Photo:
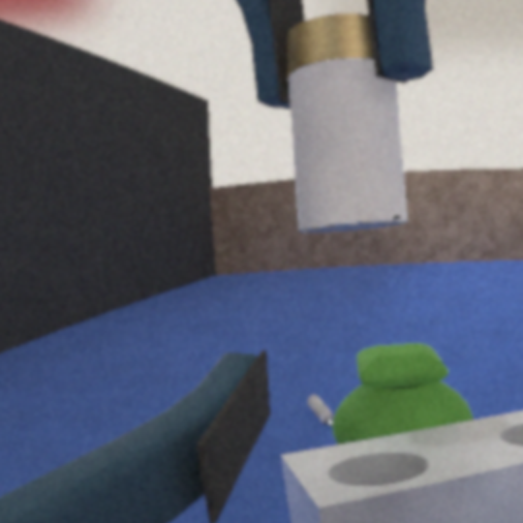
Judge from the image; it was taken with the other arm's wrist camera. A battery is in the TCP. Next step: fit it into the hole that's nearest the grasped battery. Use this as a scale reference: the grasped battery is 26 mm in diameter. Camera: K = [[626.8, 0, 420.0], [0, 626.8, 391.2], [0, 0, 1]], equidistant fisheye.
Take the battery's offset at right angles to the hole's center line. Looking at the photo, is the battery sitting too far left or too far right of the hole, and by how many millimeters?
Too far left, 0.9 mm
